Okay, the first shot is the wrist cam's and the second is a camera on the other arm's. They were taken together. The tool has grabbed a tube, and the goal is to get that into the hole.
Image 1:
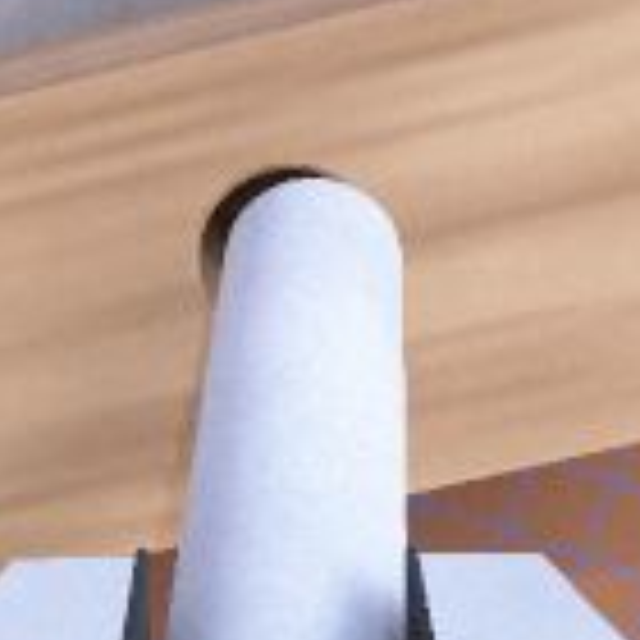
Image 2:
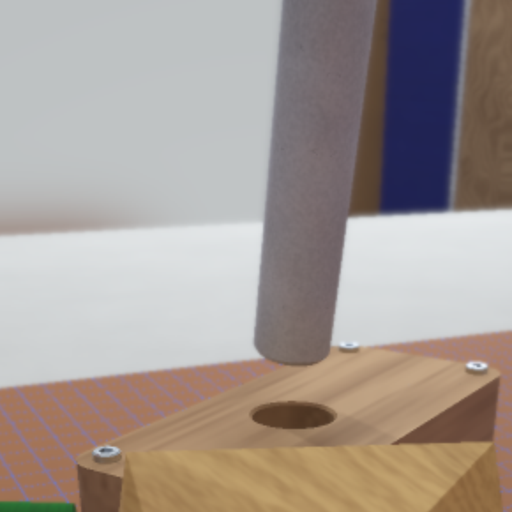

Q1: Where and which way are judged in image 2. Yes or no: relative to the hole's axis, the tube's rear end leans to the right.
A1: Yes
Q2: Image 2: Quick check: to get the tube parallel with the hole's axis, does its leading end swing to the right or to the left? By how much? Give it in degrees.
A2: Right, 5°
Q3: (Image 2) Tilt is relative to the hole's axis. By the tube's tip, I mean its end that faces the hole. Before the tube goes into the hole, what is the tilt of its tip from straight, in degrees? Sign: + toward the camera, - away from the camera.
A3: -9°
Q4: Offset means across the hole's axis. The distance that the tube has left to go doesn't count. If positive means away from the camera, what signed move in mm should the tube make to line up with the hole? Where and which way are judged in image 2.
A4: -3.2 mm
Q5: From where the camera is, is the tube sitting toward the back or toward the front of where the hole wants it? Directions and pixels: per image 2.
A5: back
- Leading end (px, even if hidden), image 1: (313, 258)
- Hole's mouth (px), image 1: (288, 261)
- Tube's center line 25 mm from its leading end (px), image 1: (304, 383)
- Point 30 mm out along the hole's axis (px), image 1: (292, 341)
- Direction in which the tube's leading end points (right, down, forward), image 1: [0.05, -0.52, 0.85]
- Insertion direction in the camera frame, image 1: [0.01, -0.36, 0.93]
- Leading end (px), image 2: (291, 351)
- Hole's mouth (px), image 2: (293, 414)
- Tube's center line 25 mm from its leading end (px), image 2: (305, 219)
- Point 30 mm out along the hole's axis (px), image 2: (294, 254)
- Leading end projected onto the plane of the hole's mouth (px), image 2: (290, 409)
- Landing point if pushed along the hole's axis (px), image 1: (310, 231)
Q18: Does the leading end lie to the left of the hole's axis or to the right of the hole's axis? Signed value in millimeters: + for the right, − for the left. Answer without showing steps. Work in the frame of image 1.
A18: 1.9
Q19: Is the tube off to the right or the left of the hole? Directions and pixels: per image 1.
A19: It's off to the right.
